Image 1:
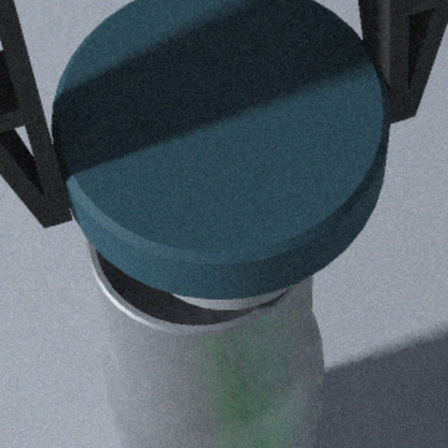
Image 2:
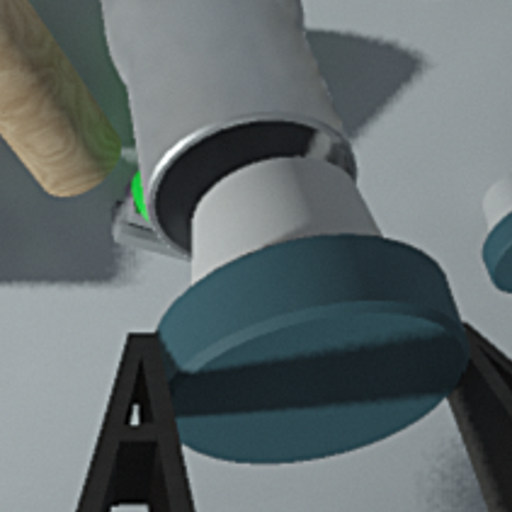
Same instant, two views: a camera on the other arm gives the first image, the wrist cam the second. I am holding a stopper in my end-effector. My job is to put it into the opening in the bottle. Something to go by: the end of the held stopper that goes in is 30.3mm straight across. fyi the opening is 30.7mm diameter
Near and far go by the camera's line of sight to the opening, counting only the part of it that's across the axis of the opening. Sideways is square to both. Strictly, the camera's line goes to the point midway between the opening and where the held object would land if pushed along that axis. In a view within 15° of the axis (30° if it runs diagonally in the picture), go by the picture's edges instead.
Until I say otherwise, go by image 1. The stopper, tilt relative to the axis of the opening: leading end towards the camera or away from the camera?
away
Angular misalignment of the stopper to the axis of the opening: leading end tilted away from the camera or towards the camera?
away
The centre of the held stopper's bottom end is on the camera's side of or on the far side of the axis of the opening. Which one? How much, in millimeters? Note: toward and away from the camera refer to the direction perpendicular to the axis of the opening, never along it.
1.2 mm to the camera's side
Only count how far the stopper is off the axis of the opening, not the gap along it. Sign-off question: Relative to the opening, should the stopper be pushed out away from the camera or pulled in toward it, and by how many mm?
Out away from the camera, 1.2 mm
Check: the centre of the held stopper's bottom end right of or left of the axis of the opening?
right
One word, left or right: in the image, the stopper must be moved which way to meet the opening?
left
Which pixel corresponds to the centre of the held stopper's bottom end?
(228, 225)
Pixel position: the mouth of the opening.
(200, 228)
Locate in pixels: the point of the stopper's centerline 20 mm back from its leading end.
(223, 153)
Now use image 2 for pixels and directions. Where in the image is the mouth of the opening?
(253, 196)
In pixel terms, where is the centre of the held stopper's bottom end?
(277, 217)
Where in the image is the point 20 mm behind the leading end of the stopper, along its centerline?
(303, 328)
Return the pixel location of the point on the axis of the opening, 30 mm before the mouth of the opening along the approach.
(294, 364)
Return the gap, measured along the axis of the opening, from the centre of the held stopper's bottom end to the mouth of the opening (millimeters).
2.5
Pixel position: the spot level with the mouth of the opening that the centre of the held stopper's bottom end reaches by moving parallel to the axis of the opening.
(274, 205)
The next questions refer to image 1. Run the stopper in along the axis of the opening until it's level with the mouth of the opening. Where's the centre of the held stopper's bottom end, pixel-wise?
(228, 233)
